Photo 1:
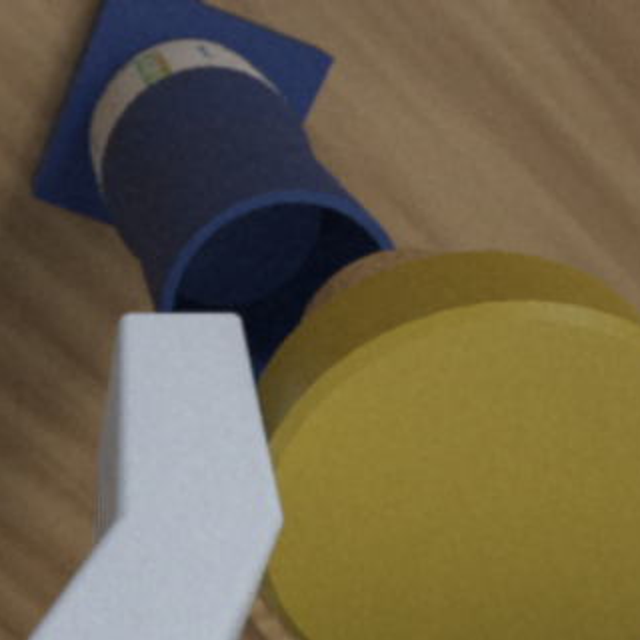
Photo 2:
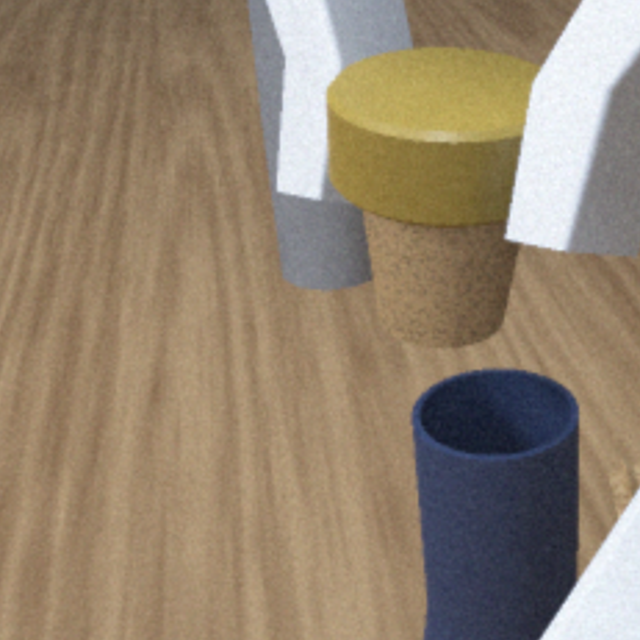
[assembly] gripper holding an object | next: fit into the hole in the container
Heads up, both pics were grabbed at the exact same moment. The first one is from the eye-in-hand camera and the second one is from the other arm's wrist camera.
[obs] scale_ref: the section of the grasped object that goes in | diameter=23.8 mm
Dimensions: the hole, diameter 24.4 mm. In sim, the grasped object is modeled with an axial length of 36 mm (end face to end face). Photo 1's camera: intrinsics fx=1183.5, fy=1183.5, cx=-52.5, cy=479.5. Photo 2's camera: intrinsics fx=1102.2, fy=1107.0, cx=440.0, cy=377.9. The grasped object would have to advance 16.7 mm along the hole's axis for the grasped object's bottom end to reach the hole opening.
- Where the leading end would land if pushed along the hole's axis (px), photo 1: (355, 288)
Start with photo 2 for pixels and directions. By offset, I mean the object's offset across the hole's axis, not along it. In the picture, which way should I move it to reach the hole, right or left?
right
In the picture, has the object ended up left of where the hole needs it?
Yes
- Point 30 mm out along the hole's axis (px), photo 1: (347, 423)
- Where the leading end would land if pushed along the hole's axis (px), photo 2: (447, 404)
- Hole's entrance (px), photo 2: (495, 411)
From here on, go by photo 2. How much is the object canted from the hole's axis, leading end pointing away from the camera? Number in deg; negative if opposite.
4
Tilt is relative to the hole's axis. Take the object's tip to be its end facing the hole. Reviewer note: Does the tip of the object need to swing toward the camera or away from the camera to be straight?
The tip needs to swing 4° toward the camera.
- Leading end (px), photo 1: (398, 344)
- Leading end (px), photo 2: (441, 313)
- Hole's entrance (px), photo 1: (281, 309)
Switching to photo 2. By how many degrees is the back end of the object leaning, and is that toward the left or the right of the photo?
4°, toward the right.
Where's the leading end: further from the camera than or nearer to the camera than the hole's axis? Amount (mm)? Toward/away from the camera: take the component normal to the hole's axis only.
3 mm further
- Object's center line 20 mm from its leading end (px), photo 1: (440, 430)
